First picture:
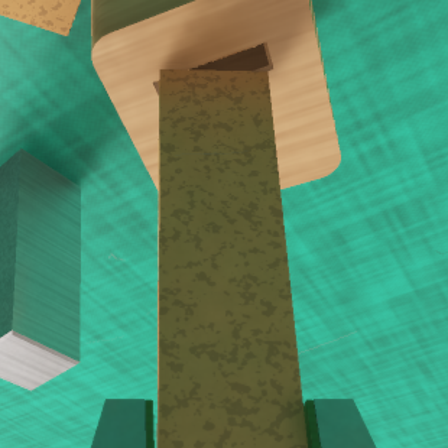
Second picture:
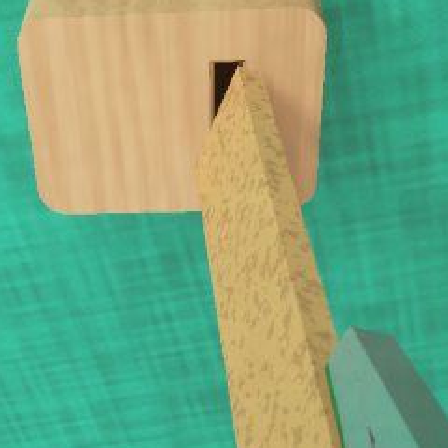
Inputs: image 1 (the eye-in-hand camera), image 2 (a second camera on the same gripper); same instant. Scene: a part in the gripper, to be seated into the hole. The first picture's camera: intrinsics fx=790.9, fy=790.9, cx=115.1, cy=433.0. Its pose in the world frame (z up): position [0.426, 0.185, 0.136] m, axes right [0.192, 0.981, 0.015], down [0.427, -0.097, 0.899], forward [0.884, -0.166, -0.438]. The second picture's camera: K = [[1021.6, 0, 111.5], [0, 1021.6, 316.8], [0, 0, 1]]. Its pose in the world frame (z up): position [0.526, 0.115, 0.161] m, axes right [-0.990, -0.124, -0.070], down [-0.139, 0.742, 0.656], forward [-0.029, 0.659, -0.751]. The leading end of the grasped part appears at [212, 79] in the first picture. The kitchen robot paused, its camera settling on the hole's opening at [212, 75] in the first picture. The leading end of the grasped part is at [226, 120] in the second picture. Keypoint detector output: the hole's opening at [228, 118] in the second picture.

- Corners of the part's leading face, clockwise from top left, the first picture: [159, 68], [267, 70], [264, 91], [158, 89]
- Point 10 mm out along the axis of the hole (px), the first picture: [217, 124]
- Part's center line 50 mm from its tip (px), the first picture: [225, 349]
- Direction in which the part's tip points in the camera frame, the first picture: [0.03, -0.86, 0.51]
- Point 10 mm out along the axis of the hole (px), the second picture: [229, 157]
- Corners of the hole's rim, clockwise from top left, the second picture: [213, 64], [242, 63], [242, 168], [214, 169]
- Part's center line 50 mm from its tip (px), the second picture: [279, 367]
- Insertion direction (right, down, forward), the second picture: [0.07, -0.66, 0.75]
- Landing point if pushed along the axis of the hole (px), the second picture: [226, 117]
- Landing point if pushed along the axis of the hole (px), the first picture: [212, 77]

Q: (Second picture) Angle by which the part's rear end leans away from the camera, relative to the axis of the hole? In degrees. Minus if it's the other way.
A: -1

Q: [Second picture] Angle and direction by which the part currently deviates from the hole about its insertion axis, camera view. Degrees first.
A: 23° clockwise

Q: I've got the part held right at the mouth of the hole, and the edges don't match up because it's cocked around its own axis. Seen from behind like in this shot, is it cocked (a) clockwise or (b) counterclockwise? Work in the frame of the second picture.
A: a

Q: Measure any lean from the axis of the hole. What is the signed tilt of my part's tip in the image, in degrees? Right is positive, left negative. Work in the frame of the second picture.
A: -5°
